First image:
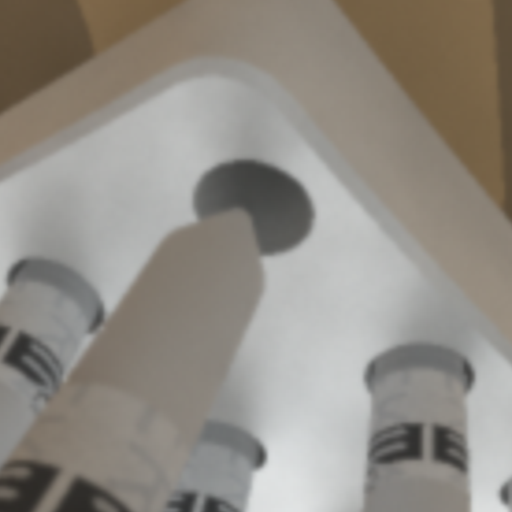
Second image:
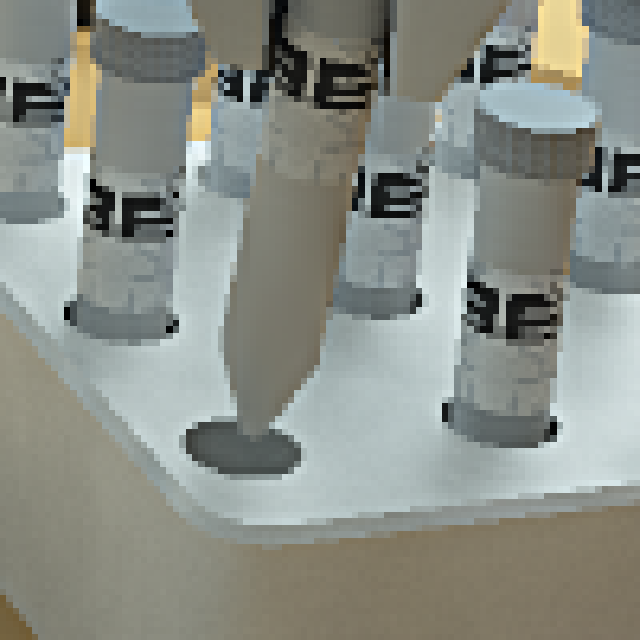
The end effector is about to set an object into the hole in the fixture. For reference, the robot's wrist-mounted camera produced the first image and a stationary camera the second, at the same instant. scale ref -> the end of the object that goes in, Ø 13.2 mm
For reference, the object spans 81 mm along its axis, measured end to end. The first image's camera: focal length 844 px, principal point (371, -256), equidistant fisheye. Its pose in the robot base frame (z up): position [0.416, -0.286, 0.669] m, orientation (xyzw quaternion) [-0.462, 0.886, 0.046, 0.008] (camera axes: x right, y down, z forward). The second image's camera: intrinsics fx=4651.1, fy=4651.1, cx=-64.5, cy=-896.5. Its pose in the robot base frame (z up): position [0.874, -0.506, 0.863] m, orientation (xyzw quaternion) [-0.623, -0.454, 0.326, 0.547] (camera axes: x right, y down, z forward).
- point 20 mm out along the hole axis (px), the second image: (257, 307)
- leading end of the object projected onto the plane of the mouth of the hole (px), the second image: (250, 452)
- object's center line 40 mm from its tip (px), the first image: (117, 434)

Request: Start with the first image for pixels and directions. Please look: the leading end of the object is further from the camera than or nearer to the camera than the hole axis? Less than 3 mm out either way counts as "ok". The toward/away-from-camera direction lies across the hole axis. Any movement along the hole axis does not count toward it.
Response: ok

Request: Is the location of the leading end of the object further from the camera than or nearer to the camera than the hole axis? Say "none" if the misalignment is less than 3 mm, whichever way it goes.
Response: none

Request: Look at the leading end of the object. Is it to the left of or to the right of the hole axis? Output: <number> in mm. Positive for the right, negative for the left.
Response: -1

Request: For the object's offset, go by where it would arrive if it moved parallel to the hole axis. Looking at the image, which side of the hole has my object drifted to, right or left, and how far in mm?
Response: Left, 1 mm
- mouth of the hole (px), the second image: (241, 448)
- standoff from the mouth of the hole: 3 mm
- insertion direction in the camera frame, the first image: [0.06, -0.07, 1.00]

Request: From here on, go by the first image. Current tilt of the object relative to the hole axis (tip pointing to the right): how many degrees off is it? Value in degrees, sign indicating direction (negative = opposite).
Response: 6

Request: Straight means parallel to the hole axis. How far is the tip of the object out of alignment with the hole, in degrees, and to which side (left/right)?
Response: 6 degrees, right
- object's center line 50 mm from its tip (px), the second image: (322, 88)
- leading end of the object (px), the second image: (253, 430)

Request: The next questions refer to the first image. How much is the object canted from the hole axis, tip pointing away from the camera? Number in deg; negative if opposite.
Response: 1
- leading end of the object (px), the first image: (238, 218)
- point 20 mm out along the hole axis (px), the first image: (221, 307)
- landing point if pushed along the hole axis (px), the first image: (243, 205)
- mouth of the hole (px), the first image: (253, 209)

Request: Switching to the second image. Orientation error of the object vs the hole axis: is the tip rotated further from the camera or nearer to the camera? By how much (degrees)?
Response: further, 4°

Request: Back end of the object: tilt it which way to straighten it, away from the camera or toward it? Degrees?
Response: Away from the camera, 4°
